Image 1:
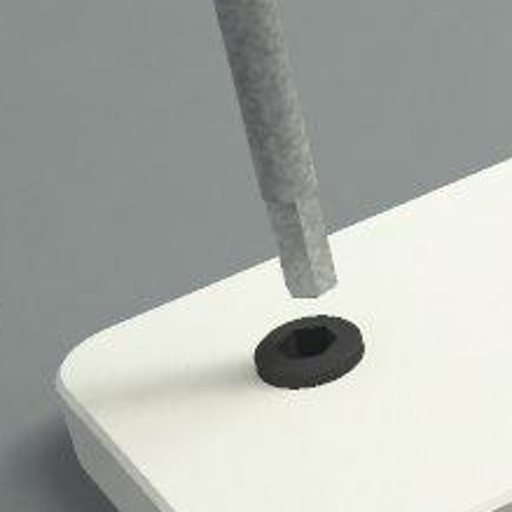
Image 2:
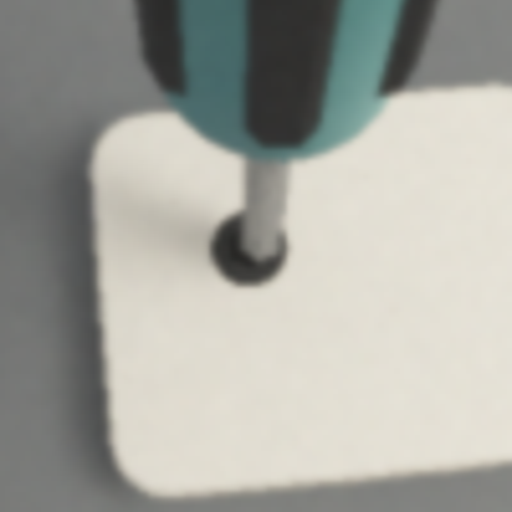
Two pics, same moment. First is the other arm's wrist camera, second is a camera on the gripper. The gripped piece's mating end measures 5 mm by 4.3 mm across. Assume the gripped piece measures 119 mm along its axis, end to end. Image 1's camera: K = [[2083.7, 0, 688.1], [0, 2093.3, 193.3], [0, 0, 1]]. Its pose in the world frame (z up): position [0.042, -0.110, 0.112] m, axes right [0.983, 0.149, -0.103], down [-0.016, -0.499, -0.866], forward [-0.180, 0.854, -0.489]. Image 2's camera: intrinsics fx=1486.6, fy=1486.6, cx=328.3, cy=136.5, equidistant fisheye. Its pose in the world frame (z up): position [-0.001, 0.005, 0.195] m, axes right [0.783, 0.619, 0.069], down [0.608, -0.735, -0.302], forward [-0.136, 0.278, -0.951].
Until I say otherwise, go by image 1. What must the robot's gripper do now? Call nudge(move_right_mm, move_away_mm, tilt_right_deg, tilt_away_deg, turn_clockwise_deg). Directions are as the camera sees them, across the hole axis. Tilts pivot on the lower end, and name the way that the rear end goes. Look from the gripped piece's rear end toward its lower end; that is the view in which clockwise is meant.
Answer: nudge(-1.6, 0.4, 1, -1, -13)
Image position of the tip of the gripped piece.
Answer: (312, 287)
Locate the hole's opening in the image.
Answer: (307, 342)
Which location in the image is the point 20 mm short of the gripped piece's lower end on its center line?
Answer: (264, 87)
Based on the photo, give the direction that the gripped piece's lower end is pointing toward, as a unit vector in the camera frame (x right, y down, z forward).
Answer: [0.12, 0.87, 0.47]
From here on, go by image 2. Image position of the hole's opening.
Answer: (249, 246)
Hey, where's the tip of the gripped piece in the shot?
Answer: (261, 241)
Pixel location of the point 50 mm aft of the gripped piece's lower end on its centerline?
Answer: (273, 100)
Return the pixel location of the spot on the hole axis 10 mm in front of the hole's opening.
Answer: (250, 227)
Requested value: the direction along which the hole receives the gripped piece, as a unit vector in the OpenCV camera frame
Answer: [-0.07, 0.30, 0.95]
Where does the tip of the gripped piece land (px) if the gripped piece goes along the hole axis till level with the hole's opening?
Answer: (260, 252)
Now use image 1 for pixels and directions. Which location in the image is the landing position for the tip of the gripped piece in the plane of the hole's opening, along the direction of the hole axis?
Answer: (324, 340)
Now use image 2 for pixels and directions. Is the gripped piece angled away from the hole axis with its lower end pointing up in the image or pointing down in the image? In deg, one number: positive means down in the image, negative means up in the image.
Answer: 1
